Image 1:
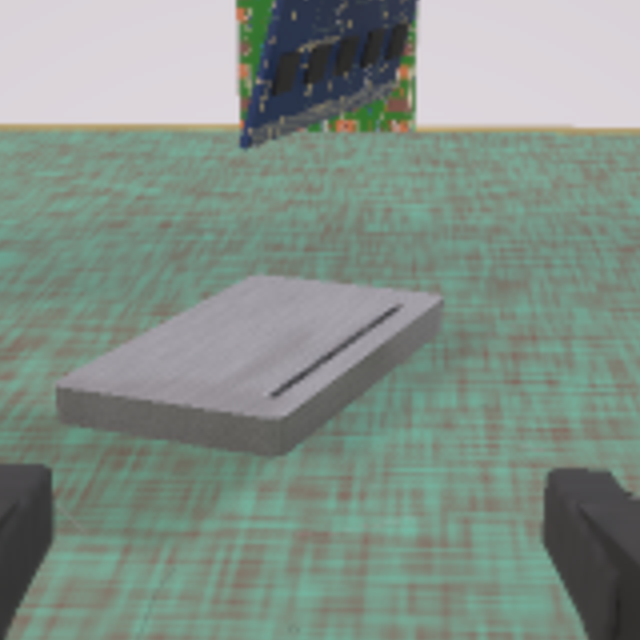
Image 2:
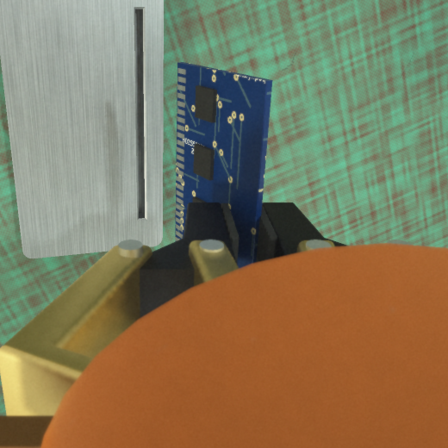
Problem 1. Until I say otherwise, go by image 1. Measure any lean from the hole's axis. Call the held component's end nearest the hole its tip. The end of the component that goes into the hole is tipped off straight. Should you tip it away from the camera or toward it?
toward
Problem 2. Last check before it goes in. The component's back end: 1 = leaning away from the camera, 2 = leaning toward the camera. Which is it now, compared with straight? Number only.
2
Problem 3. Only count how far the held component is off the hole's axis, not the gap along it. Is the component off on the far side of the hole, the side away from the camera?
No
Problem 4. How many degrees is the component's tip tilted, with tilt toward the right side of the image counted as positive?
-16°
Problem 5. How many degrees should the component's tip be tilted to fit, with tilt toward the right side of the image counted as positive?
16°
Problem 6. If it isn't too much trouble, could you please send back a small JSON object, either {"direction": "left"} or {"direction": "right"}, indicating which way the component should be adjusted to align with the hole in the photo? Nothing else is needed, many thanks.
{"direction": "right"}
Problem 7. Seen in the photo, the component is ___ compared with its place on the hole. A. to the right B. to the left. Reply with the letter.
B
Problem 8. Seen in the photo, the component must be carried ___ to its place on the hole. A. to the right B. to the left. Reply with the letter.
A
